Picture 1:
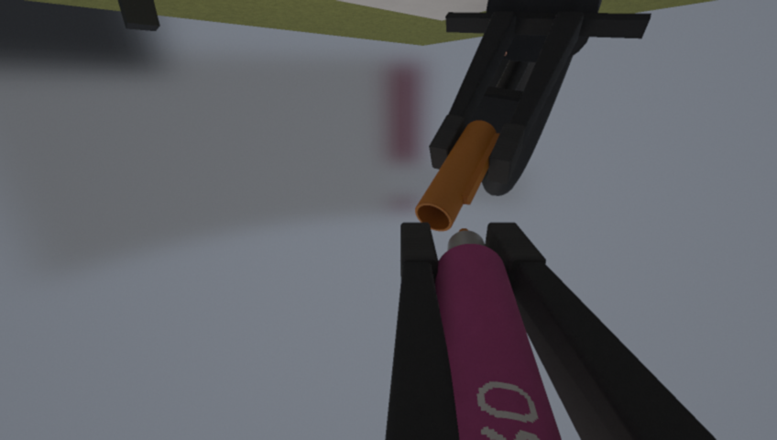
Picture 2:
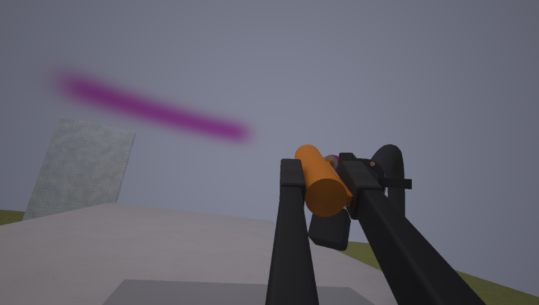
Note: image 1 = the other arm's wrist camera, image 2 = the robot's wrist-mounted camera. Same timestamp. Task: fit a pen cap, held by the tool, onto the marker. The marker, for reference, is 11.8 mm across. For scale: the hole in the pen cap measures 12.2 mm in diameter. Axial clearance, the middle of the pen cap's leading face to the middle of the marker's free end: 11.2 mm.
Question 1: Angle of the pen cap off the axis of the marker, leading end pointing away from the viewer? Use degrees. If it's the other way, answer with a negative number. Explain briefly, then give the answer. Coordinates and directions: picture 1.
Leading end at (433, 217)
50 mm back along its center line: (478, 138)
If it were straight, that would be at (435, 177)
The difference has a component of 39.9 px toward the viewer
At about 2.11 px/mm, that's 39.9 / 2.11 = 18.9 mm
Its rear end leans asin(18.9 / 50) = 22° that way, so its leading end points away from the viewer
Answer: +22
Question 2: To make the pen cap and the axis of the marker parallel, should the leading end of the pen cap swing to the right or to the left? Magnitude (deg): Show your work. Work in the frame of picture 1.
Leading end at (433, 217)
50 mm back along its center line: (478, 138)
If it were straight, that would be at (435, 177)
The difference has a component of 43.2 px to the right
At about 2.17 px/mm, that's 43.2 / 2.17 = 19.9 mm
Its rear end leans asin(19.9 / 50) = 23° that way, so its leading end points to the left
Answer: right, 23 degrees
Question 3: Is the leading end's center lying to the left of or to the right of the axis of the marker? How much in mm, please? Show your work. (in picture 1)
Leading end at (433, 217), marker at (463, 233)
Gap along the axis ≈ 11.2 mm
Pushed straight on, it lands at (432, 231)
Its miss has a component of 31.7 px to the left
Scale that way ≈ 3.16 px/mm
Offset = 31.7 / 3.16 = 10.0 mm
Answer: left, 10.0 mm
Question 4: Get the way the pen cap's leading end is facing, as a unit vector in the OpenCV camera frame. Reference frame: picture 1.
[-0.47, 0.71, -0.53]
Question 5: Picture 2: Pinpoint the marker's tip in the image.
(327, 161)
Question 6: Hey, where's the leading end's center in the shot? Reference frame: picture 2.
(307, 156)
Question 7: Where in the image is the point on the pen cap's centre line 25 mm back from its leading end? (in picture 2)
(313, 171)
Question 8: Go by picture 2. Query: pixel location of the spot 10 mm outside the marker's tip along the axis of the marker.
(325, 158)
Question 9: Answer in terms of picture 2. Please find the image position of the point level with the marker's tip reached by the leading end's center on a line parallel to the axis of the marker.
(311, 159)
